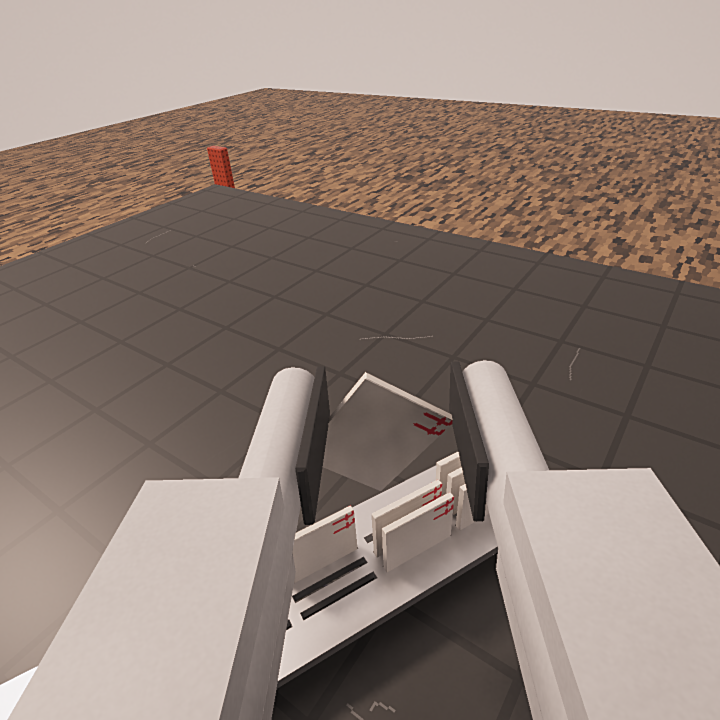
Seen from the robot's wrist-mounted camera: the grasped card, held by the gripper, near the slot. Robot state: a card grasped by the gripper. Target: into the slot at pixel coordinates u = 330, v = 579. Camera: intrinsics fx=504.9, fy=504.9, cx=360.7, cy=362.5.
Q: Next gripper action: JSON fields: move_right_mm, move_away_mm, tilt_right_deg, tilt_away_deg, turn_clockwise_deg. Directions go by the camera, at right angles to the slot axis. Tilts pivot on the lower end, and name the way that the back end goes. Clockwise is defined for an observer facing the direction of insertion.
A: {"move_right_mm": -6.9, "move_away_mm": -4.8, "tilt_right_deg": -33, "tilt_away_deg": 10, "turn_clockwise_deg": -32}
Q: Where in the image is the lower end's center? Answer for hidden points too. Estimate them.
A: [341, 472]
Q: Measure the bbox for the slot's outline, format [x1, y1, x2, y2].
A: [291, 556, 367, 603]
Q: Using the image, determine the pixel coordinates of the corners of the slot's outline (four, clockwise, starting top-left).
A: [291, 596], [363, 556], [367, 562], [295, 603]
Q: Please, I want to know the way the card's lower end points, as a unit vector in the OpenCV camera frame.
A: [-0.51, 0.65, 0.57]
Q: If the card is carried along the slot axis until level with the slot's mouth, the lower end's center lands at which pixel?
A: [351, 560]
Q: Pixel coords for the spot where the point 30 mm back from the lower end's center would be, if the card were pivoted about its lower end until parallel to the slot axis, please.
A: [331, 382]
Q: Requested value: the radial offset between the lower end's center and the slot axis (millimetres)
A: 8 mm
